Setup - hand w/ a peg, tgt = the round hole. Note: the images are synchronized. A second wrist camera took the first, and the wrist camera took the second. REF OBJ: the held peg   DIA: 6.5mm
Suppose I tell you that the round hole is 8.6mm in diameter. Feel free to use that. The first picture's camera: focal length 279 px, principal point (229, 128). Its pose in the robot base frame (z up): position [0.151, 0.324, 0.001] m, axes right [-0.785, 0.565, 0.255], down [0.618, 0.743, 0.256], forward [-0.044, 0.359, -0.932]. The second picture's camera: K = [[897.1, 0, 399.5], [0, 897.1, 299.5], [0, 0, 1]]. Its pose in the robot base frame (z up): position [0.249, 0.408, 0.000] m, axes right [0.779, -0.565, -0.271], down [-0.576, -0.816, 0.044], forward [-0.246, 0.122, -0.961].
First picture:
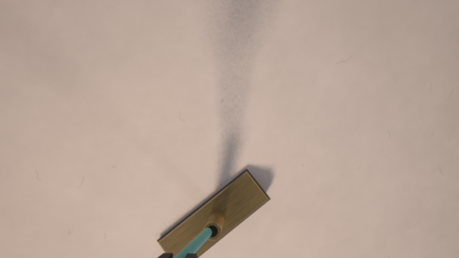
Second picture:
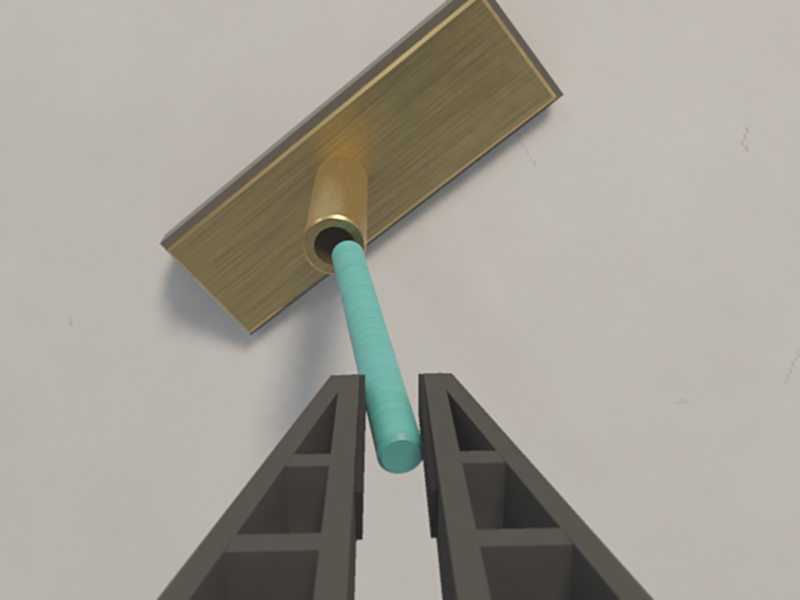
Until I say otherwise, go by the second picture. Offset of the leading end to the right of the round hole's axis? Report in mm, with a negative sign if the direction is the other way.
3
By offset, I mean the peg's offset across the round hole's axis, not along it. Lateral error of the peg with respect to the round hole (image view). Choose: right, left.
Right
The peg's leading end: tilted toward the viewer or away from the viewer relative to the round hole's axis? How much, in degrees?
Away, 1 degree
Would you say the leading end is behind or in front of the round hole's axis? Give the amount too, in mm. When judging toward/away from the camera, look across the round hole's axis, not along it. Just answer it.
0 mm
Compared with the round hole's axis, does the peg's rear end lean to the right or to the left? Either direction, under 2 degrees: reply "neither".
Right
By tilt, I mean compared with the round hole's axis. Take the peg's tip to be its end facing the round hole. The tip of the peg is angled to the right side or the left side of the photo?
It is angled to the left side.
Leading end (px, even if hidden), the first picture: (207, 232)
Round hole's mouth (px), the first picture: (212, 231)
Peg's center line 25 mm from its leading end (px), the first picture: (198, 241)
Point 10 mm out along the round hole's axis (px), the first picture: (210, 234)
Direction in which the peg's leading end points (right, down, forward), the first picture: [0.17, 0.12, 0.98]
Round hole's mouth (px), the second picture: (334, 245)
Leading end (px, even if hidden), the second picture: (347, 254)
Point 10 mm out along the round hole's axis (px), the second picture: (332, 264)
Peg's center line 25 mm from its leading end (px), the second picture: (361, 306)
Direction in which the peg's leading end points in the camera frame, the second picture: [-0.15, -0.42, 0.90]
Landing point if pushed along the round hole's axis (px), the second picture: (348, 247)
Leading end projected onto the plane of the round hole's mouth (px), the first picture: (208, 230)
